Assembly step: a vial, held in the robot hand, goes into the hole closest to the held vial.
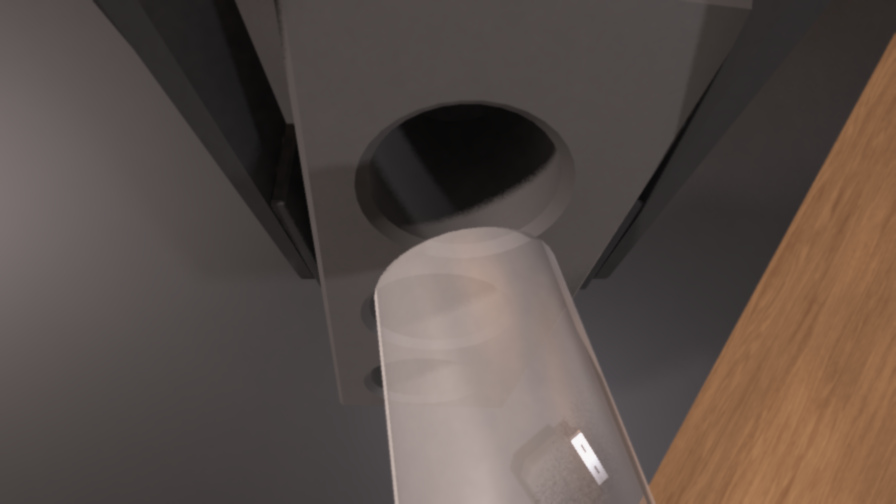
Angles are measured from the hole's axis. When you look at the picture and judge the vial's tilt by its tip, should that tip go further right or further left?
The tip should go further right.
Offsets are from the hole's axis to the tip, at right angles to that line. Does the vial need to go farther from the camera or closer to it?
Closer to the camera, by 2.7 mm.
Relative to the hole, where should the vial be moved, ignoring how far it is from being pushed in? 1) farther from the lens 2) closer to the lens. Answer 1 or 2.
2
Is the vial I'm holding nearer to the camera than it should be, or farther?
It's farther than it should be.
